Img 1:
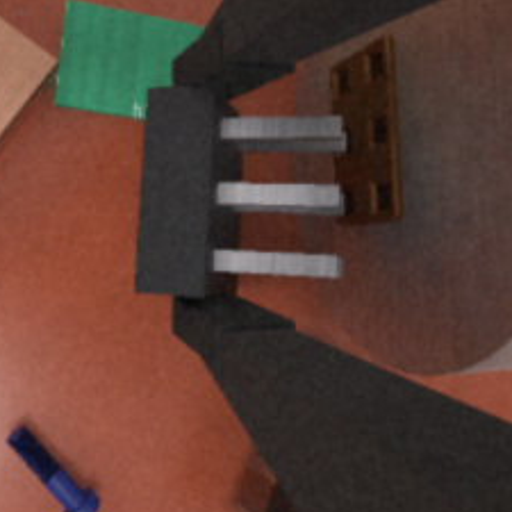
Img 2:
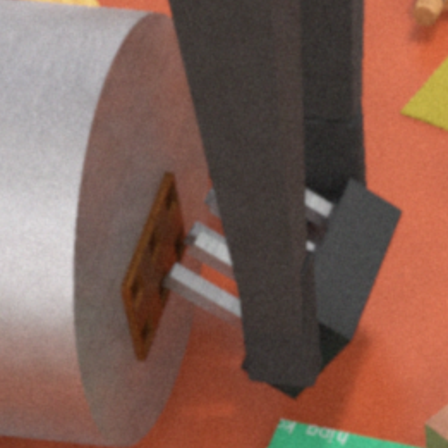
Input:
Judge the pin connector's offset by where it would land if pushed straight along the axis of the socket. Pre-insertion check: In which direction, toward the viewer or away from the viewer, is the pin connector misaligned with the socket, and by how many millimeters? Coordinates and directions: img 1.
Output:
Toward the viewer, 4.1 mm
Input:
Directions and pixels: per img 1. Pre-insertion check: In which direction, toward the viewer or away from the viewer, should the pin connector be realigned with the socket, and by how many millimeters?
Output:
Away from the viewer, 4.1 mm
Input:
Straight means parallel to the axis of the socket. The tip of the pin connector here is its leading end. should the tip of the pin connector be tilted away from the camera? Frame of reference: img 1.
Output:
yes
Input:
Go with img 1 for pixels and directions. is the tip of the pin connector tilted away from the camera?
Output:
no
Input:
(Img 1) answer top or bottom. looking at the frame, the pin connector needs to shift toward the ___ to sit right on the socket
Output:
top
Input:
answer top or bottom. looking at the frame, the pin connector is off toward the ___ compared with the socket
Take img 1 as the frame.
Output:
bottom
